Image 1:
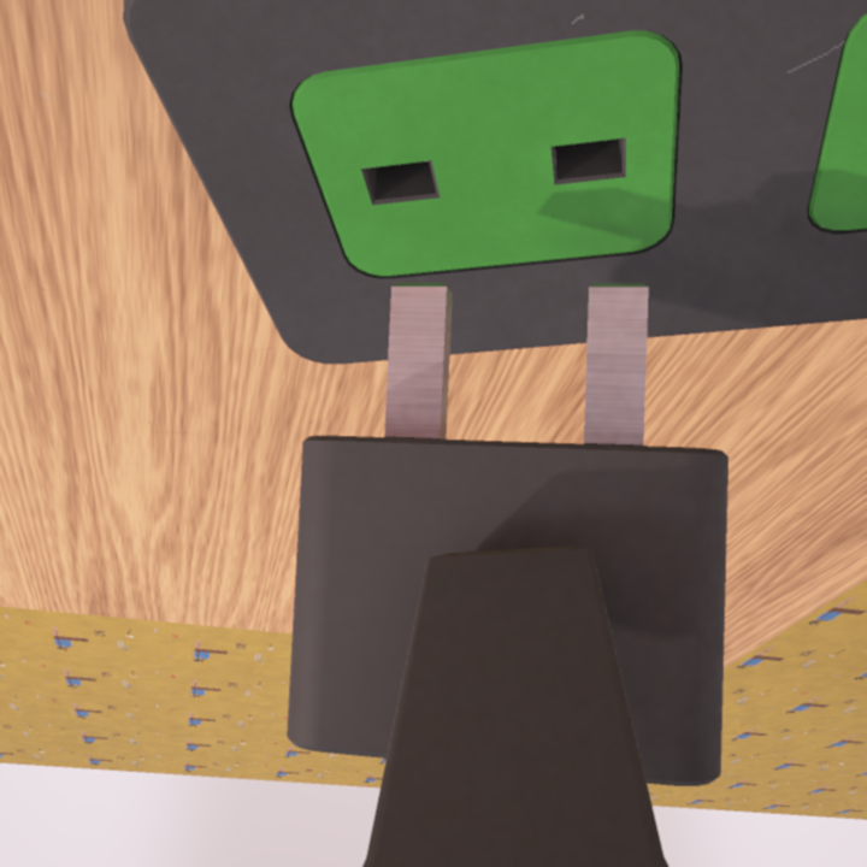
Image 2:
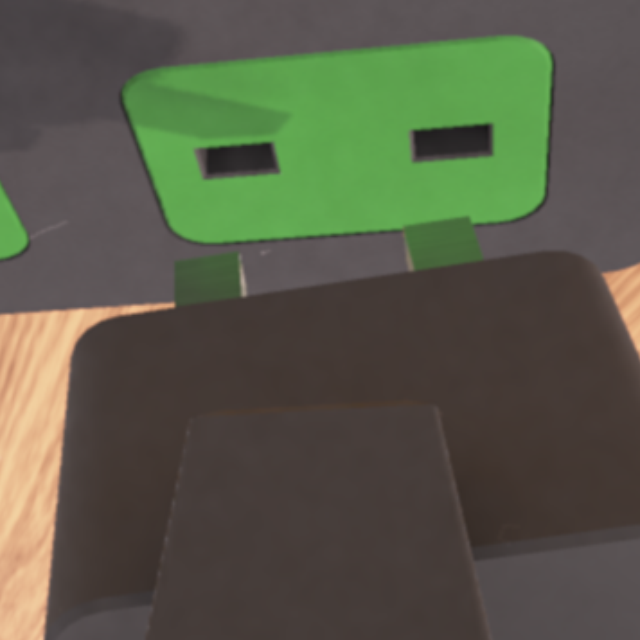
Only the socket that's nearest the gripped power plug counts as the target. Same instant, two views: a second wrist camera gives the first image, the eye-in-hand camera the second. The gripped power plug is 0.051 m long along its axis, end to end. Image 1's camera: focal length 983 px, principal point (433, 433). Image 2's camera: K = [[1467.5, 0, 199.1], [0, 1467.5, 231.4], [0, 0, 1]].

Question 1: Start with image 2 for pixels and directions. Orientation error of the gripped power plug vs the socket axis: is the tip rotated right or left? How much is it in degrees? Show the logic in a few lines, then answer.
Tip at (322, 253)
20 mm back along its center line: (343, 381)
If it were straight, that would be at (329, 447)
The difference has a component of 17.2 px right
At about 11.57 px/mm, that's 17.2 / 11.57 = 1.5 mm
Its back end leans asin(1.5 / 20) = 4° that way, so its tip points left
Final answer: 4° left
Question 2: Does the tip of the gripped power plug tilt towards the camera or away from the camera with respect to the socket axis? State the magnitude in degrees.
27° away
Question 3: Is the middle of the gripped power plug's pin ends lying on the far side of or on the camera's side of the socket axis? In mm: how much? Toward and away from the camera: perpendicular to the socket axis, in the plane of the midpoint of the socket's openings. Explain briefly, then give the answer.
Image 2: tip at (322, 253), socket at (343, 152)
Image 1: tip at (518, 286), socket at (493, 172)
Let g be the gap along the axis, d the offset away from image 2's camera, and s the offset to the right in image 2
s ≈ -2.4 mm
In image 2 it looks 9.6 mm out along the axis: 0.83 g + 0.56 d + 0.01 s = 9.6
In image 1 it looks 12.4 mm out along the axis: 0.7 g - 0.72 d + 0.02 s = 12.4
Solving: g = 14.0 mm, d = -3.6 mm
Final answer: 3.6 mm to the camera's side
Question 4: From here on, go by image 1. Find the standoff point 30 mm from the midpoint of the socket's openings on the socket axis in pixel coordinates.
(498, 387)
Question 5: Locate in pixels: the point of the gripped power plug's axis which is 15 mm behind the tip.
(513, 419)
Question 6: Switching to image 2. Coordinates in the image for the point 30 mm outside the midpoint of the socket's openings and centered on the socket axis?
(354, 421)
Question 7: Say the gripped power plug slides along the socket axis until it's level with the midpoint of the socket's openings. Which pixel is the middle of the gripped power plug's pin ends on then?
(318, 132)
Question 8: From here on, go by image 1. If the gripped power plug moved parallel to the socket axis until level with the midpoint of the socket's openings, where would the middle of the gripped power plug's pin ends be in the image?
(515, 194)
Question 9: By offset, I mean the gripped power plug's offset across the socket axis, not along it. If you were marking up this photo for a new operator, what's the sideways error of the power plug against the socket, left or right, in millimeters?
Right, 2.5 mm
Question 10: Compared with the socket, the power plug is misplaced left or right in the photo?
Right
